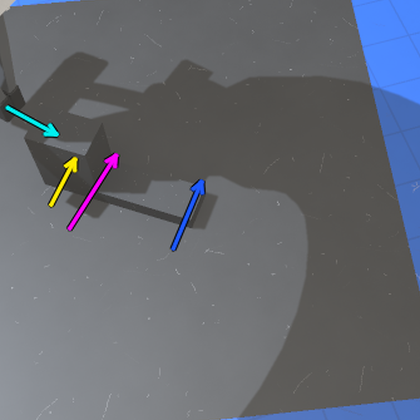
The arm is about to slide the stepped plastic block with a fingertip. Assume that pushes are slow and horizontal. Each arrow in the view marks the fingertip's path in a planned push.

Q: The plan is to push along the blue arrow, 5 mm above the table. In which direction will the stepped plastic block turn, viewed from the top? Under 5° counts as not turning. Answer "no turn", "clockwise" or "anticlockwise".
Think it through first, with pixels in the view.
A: The push goes from (173, 248) to (201, 181).
In the view, it goes mostly up.
The center of mass is at (92, 164). Projected to the push's height, it's at (97, 178).
The push's line passes right of the center of mass.
Pushing up, right of the center of mass, turns it counterclockwise.
Answer: anticlockwise
